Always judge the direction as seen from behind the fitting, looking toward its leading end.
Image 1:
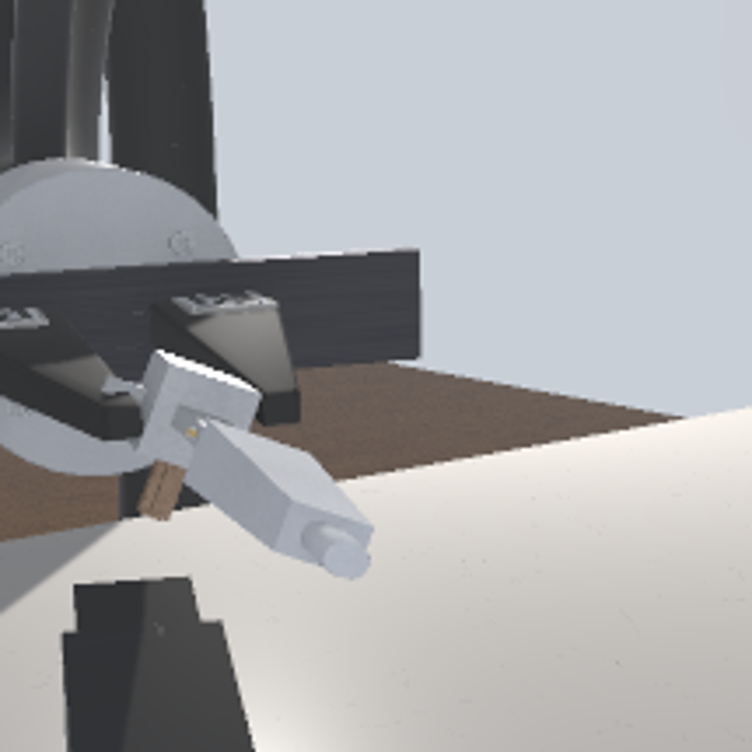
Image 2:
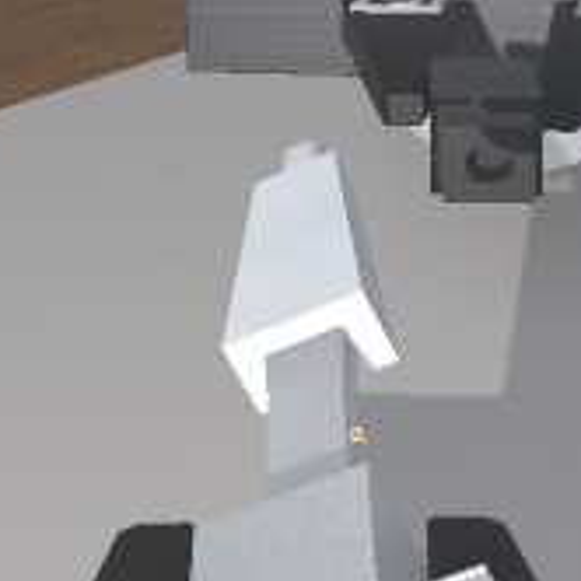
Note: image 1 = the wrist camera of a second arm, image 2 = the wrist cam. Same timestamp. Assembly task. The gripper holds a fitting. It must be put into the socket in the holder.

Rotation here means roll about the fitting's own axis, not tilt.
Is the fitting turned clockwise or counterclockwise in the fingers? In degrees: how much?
counterclockwise, 24°
